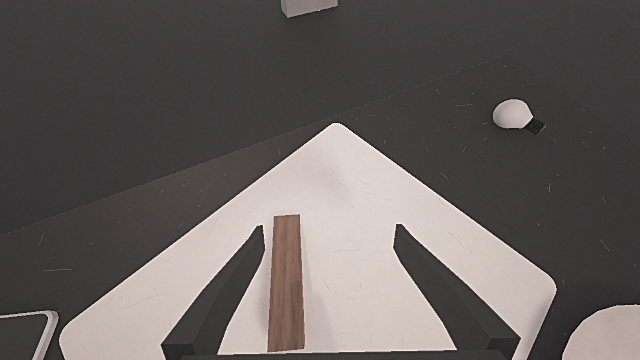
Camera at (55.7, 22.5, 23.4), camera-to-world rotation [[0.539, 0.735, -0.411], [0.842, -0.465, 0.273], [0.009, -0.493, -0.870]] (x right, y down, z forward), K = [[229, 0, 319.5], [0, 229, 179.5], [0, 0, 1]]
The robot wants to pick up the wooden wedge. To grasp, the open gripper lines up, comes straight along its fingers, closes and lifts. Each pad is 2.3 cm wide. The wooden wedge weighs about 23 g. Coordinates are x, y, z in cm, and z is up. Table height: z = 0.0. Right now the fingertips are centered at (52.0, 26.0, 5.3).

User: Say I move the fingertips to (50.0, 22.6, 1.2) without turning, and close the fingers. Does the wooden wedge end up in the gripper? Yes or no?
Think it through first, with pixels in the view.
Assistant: Open fingertips: (231, 251) and (341, 249)
Their height above the table: 1.2 cm
Way in: clear.
The fingers overlap it by 1.3 cm from their tips.
Width at the pads: 2.8 cm
Once gripped, the pads press on it about 5° from head-on.
Weight: about 23 g
Center of mass: (287, 289)
The pads can hold that.
Answer: Yes

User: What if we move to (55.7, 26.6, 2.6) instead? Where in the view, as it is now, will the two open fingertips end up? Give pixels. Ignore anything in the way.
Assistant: (296, 279) and (420, 278)

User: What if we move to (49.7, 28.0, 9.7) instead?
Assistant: (263, 177) and (412, 176)

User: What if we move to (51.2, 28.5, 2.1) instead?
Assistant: (291, 226) and (399, 225)

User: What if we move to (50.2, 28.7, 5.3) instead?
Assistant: (284, 203) and (404, 202)
